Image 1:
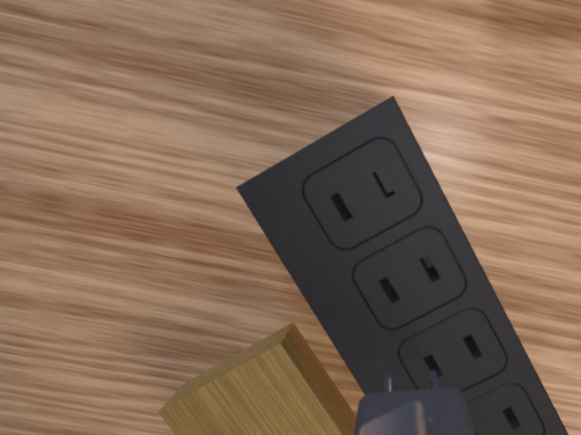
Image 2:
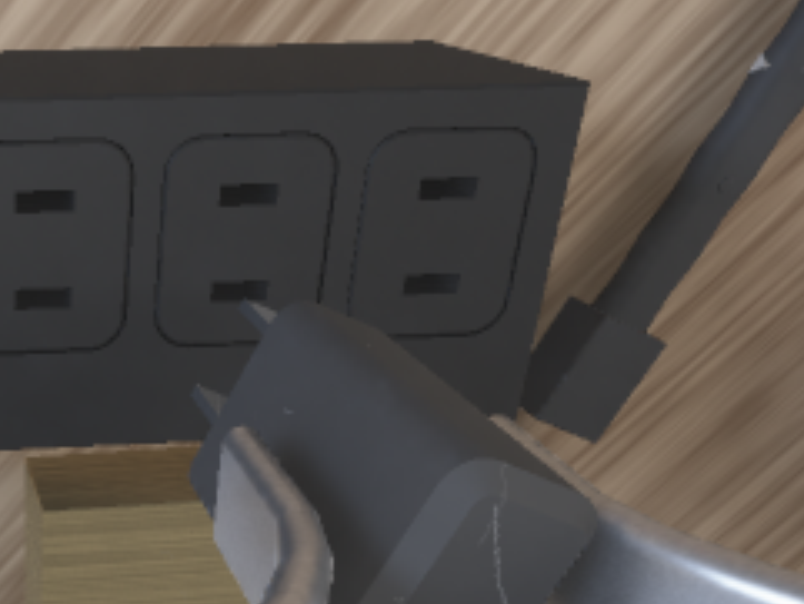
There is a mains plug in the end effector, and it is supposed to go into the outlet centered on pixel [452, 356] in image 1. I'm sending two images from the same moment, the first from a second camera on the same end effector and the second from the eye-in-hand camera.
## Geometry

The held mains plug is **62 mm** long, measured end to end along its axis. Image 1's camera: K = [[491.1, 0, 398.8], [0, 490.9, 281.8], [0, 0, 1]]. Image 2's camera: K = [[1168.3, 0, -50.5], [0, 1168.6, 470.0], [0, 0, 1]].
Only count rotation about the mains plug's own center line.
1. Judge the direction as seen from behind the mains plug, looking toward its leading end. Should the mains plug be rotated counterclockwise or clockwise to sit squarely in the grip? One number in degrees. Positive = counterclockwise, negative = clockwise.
24

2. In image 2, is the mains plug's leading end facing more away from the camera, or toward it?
Away

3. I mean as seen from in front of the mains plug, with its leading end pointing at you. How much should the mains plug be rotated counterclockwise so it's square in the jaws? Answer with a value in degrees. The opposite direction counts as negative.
-24

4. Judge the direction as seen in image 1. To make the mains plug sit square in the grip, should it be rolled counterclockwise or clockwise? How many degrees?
Counterclockwise, 24°
